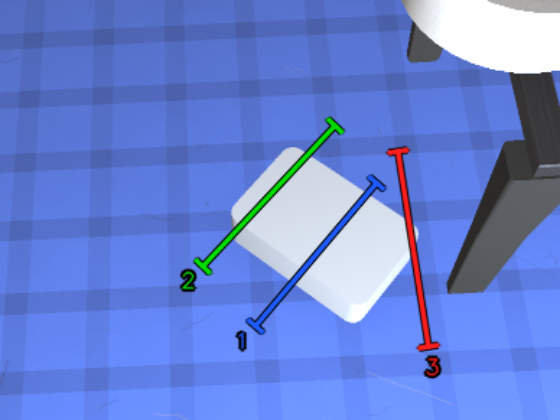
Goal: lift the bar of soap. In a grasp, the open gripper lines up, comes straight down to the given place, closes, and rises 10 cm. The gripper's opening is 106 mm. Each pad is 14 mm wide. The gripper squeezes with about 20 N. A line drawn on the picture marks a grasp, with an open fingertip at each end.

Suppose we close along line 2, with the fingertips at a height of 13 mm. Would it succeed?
Yes
